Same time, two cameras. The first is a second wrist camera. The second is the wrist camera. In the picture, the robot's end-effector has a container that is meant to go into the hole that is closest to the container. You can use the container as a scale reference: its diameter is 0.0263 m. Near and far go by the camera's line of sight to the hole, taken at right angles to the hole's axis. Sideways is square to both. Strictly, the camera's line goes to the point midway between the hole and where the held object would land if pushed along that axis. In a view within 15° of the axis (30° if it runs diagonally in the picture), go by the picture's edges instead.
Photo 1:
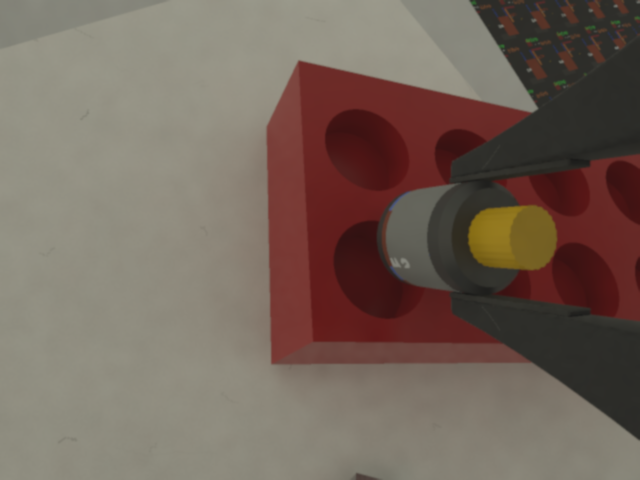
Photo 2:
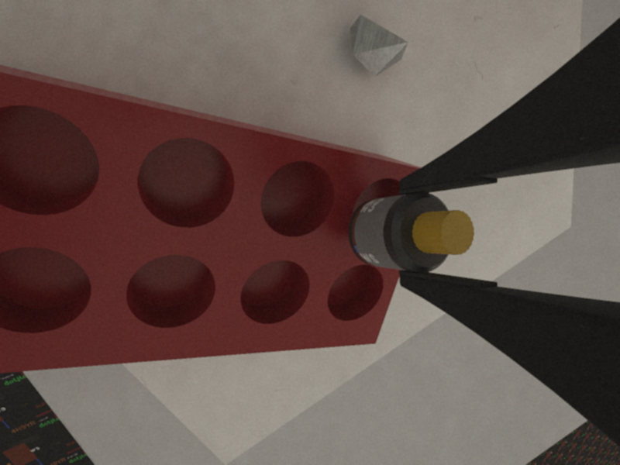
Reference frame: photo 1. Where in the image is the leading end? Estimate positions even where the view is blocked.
(414, 237)
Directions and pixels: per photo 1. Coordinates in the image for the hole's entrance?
(381, 267)
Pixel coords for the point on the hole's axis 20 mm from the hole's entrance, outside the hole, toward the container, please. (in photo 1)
(418, 242)
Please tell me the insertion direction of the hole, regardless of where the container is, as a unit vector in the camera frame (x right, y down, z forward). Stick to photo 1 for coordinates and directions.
[-0.36, 0.37, 0.86]
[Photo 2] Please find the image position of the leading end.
(374, 232)
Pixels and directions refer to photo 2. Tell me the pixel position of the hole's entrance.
(382, 212)
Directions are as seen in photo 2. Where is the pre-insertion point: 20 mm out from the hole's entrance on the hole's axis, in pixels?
(413, 229)
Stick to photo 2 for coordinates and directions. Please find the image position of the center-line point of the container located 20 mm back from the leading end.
(407, 232)
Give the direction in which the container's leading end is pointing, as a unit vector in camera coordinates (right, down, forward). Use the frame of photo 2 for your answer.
[-0.41, 0.00, 0.91]
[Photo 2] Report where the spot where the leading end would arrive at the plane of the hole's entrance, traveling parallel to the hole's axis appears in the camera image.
(363, 225)
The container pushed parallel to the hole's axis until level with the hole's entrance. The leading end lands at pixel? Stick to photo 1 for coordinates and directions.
(400, 247)
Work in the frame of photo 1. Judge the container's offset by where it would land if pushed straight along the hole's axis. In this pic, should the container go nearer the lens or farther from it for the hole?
Nearer
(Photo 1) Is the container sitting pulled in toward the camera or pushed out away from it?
Pushed out away from the camera, 9.7 mm.
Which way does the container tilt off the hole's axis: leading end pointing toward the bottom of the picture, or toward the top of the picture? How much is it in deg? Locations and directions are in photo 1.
19 degrees up
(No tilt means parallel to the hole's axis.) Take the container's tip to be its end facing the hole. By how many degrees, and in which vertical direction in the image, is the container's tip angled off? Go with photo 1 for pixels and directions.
19° up
